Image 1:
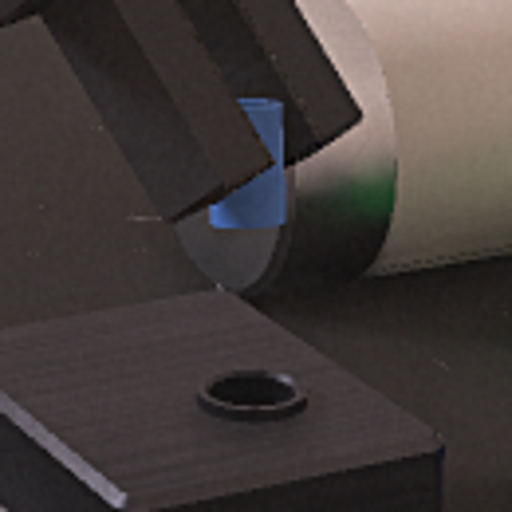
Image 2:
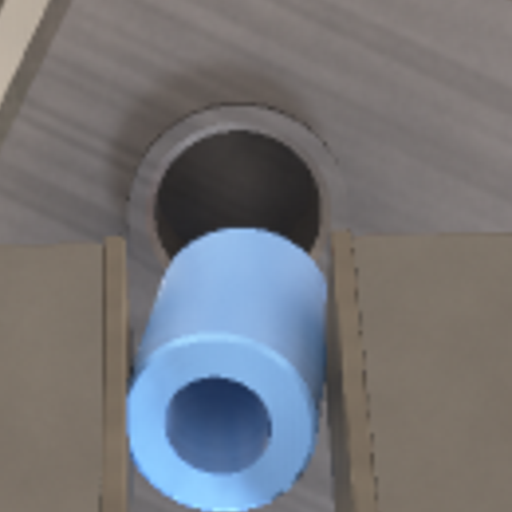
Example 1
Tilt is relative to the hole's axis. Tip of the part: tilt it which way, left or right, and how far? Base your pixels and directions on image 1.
3° to the left

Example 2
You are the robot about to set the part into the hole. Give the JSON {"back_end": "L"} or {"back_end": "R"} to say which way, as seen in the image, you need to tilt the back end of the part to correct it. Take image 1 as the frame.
{"back_end": "R"}

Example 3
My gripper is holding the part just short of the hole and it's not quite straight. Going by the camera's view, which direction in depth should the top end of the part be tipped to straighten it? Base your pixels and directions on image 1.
Toward the camera

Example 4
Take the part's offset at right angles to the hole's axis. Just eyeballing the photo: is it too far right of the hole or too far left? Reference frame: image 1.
It's too far left.

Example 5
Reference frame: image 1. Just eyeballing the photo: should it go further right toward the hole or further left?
It should go further right.

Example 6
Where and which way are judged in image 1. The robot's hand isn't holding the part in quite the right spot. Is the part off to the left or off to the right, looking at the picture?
It's off to the left.

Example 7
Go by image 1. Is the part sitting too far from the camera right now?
Yes
